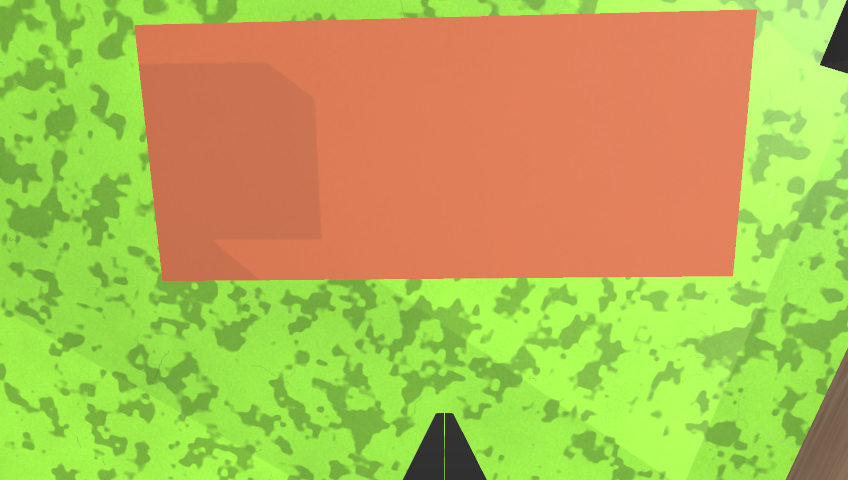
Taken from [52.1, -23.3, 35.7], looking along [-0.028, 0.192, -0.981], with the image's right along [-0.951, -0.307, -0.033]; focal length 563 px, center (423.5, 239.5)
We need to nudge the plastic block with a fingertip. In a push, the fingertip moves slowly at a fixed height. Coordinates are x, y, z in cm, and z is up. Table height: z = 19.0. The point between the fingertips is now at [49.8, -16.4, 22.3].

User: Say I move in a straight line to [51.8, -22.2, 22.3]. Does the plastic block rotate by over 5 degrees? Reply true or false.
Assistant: false
